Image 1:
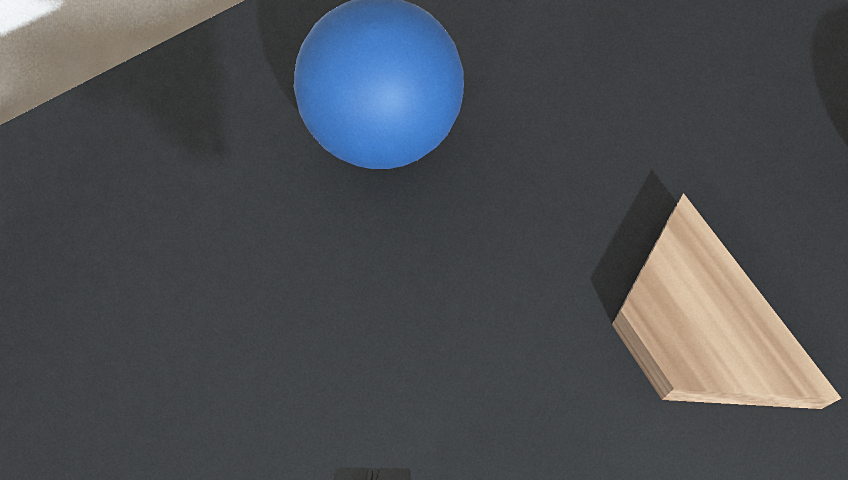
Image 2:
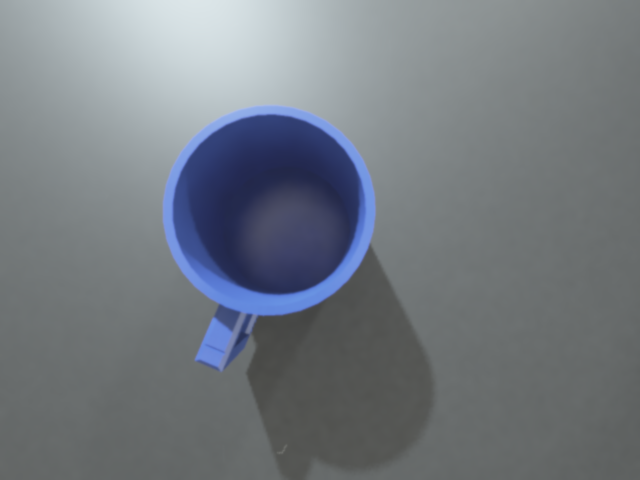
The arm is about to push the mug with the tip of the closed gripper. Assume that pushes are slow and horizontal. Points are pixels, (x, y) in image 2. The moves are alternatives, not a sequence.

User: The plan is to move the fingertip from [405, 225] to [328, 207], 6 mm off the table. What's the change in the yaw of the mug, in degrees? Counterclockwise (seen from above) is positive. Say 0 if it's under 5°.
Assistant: 31

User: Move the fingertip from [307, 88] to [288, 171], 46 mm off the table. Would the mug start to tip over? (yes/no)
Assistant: no

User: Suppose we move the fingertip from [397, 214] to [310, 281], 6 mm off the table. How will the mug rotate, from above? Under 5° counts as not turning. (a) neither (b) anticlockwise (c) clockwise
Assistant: c

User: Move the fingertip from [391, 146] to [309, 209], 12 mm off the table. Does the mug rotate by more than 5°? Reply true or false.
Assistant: false
